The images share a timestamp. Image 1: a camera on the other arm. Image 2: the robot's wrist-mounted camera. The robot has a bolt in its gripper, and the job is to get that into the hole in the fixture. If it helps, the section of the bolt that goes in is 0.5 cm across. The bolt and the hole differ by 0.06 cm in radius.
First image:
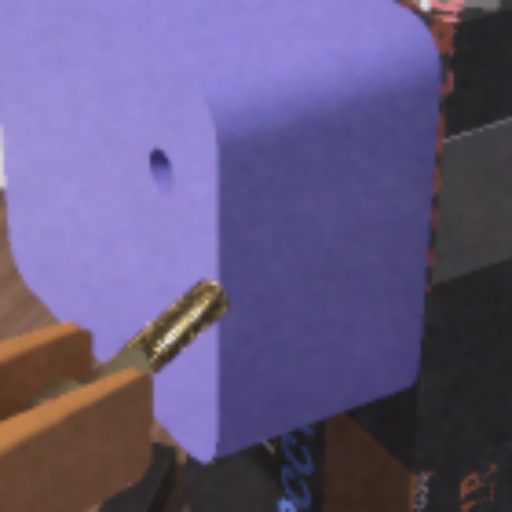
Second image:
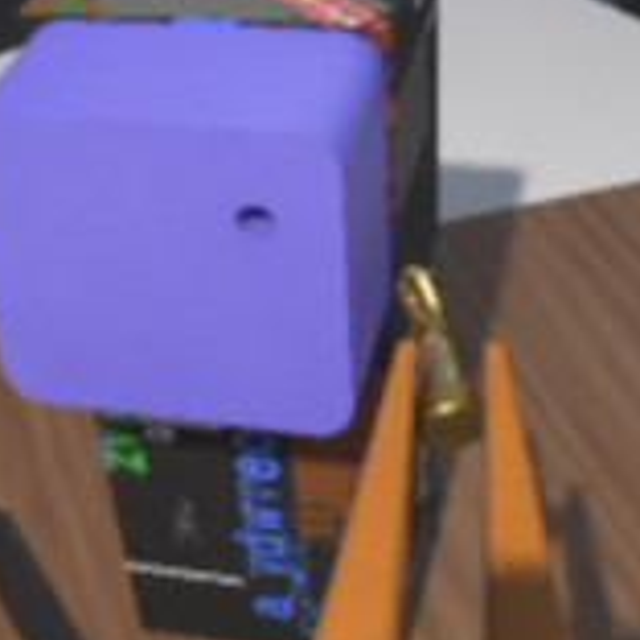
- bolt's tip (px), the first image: (214, 295)
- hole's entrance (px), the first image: (161, 171)
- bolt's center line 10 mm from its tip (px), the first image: (159, 342)
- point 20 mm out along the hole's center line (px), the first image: (21, 214)
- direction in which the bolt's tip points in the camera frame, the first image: [0.67, -0.56, 0.49]
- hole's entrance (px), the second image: (255, 222)
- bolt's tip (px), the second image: (415, 279)
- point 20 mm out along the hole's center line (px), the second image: (218, 302)
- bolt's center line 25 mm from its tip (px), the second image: (448, 410)
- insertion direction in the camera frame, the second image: [0.21, -0.66, 0.73]
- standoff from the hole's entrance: 7.7 mm
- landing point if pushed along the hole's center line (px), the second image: (424, 249)
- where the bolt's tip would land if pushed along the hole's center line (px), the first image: (270, 276)
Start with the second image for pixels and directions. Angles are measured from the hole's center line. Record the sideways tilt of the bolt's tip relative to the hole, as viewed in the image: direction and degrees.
Left, 21°
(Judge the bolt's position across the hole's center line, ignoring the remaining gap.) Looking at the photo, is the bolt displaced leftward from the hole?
No
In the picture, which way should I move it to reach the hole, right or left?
left
